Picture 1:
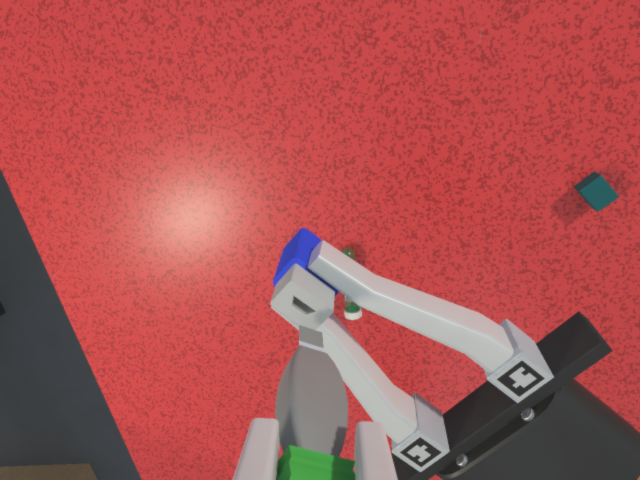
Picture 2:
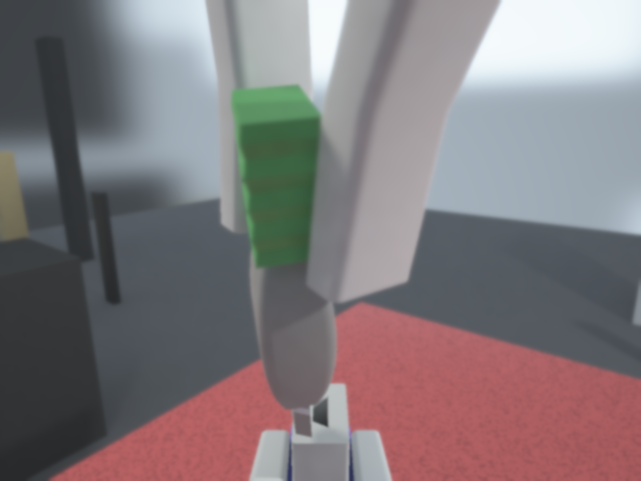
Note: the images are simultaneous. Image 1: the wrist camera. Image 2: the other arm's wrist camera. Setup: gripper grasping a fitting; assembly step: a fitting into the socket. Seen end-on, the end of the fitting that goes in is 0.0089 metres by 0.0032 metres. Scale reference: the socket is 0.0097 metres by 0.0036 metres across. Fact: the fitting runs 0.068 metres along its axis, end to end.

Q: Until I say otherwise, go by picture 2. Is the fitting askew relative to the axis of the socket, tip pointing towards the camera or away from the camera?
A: Away
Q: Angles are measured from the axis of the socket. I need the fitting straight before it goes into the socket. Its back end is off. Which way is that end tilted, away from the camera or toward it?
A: Toward the camera.
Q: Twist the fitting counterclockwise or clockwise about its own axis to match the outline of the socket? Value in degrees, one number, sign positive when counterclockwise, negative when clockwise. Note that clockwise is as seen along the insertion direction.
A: -12
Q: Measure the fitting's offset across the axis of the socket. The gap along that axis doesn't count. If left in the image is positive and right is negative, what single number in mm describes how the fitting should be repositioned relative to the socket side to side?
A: -4.4 mm
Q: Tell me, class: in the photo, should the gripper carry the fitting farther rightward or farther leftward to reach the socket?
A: It should carry it farther rightward.
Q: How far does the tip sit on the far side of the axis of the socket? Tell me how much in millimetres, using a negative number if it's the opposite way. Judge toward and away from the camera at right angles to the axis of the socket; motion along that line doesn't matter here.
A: -6.6
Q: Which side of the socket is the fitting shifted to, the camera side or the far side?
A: The camera side, 6.6 mm.
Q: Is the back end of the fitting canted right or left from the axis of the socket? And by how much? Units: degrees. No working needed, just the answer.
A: Left, 2 deg
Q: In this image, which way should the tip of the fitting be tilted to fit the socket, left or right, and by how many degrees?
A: Left, 2 degrees
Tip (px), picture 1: (308, 331)
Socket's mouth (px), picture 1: (301, 307)
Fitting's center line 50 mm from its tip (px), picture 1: (313, 473)
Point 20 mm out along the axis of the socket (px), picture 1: (294, 344)
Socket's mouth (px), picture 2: (320, 410)
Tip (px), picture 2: (300, 421)
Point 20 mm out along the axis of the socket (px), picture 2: (320, 337)
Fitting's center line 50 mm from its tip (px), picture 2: (283, 219)
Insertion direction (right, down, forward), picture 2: [0.00, 0.93, 0.38]
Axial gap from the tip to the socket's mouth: 3.2 mm
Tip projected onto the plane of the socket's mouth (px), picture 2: (301, 433)
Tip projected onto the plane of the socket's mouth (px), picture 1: (309, 325)
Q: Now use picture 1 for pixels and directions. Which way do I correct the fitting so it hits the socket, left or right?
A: left
